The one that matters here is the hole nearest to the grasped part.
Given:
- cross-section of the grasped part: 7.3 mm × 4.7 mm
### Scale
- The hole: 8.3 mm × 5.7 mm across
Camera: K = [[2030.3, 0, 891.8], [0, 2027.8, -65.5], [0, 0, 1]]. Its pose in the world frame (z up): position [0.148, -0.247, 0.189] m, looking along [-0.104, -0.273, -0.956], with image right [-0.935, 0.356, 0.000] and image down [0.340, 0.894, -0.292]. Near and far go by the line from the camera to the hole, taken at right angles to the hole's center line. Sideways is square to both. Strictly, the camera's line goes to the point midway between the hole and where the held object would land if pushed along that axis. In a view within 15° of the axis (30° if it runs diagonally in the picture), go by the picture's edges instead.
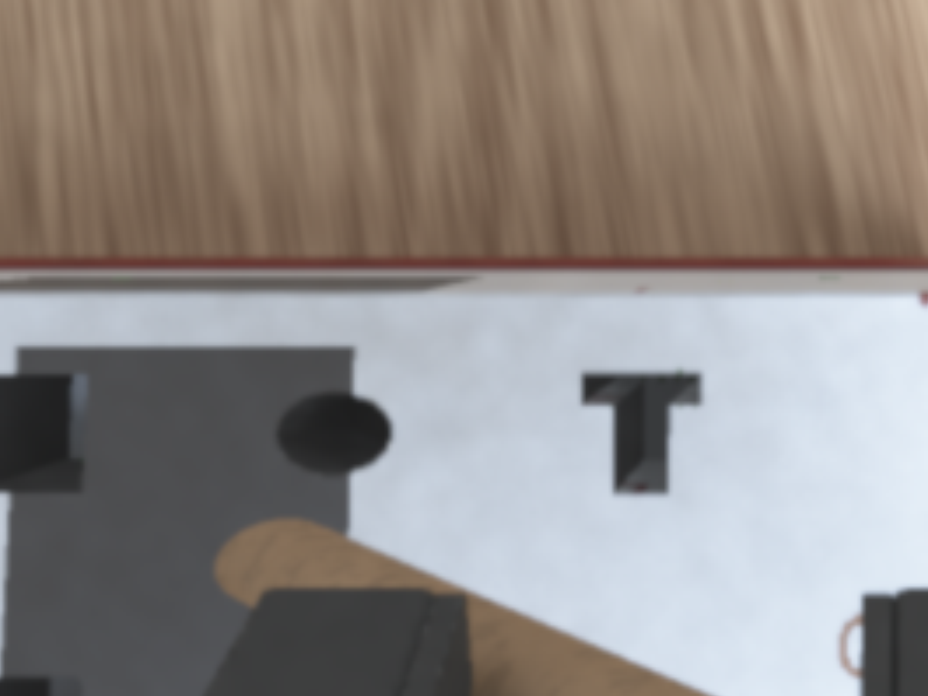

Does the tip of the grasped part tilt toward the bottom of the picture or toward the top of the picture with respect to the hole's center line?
Up
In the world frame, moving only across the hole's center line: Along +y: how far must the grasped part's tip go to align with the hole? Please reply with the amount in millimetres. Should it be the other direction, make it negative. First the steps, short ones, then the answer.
Move toward the bottom of the picture ≈ -5.4 mm, along [-0.13, 0.98, -0.15]
Move to the far side ≈ 2.5 mm, along [0.99, 0.12, -0.08]
y: -5.4 × 0.98 + 2.5 × 0.12 = -5.0 mm
Final answer: -5.0
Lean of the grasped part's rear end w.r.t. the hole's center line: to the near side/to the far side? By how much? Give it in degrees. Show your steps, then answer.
Tip at (276, 560)
30 mm back along its center line: (482, 663)
If it were straight, that would be at (66, 690)
The difference has a component of 343.4 px to the near side
At about 23.15 px/mm, that's 343.4 / 23.15 = 14.8 mm
Its rear end leans asin(14.8 / 30) = 30° that way, so its tip points to the far side
Final answer: Near side, 30 deg
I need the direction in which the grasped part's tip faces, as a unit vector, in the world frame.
[0.47, -0.34, -0.81]
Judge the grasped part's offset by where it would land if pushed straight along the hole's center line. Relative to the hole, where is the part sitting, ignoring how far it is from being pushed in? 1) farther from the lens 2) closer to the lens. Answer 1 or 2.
2
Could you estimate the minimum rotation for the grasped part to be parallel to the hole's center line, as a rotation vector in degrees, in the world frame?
[12, 31, -6]
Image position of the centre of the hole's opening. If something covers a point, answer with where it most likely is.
(334, 433)
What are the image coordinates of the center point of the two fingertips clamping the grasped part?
(668, 681)
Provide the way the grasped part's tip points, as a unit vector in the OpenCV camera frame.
[-0.56, 0.10, 0.82]
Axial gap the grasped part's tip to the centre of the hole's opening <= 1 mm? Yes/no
No
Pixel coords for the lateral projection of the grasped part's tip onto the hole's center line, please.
(196, 496)
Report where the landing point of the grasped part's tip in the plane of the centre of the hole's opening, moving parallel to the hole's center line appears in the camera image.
(398, 484)
